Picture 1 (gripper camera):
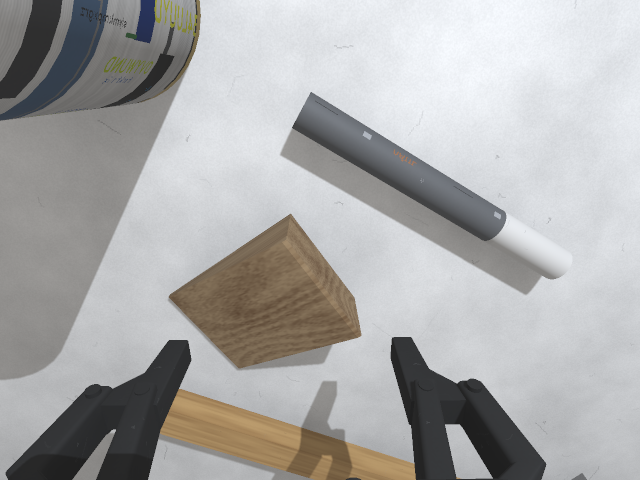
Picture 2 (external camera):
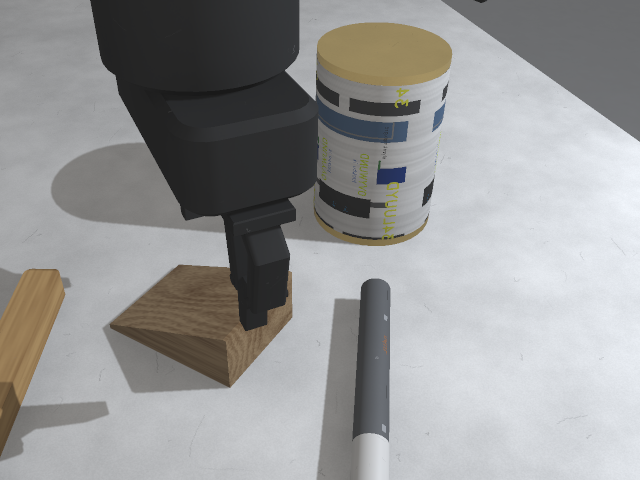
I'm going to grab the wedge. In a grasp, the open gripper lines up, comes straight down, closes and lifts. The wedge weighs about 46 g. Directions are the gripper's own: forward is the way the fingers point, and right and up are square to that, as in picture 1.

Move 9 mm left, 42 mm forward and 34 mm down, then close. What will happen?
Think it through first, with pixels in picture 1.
Open fingertips: (205, 352) and (353, 350)
Their height above the table: 10 mm
Way in: clear.
The fingers overlap it by 8 mm from their tips.
They meet a corner or a slope.
That's too steep for friction to hold.
Answer: It slips out of the fingers as they lift.
